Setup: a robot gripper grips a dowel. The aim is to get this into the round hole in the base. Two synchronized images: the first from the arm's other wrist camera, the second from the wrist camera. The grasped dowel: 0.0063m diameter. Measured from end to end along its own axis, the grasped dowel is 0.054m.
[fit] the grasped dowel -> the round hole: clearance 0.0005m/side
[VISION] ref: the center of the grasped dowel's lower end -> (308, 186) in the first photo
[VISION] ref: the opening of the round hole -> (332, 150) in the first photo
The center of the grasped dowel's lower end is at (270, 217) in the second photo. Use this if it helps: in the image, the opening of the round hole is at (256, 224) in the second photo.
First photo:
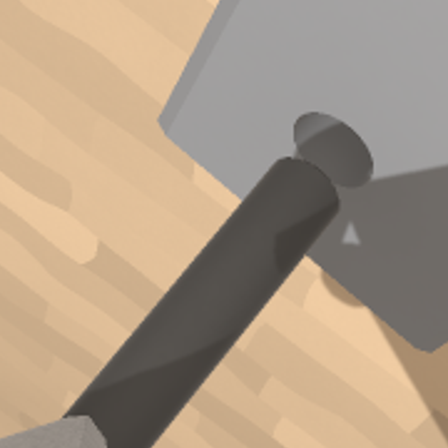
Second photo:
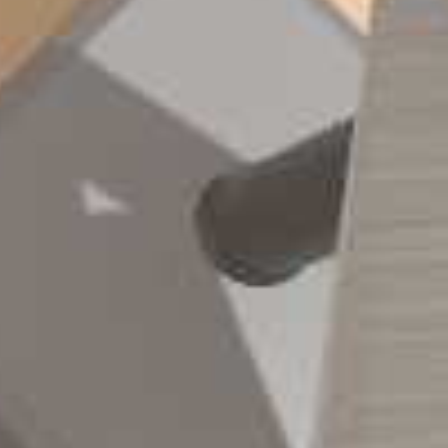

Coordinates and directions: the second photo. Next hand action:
It's lined up and straight, so push it straight in.
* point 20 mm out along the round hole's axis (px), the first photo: (184, 333)
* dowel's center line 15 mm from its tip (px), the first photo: (195, 324)
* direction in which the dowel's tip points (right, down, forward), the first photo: [0.59, -0.76, 0.28]
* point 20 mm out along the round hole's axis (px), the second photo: (373, 181)
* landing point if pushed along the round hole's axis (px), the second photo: (251, 224)
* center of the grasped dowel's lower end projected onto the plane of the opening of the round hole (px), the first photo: (334, 154)
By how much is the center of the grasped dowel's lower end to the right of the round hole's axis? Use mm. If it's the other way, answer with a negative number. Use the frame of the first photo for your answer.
0.3
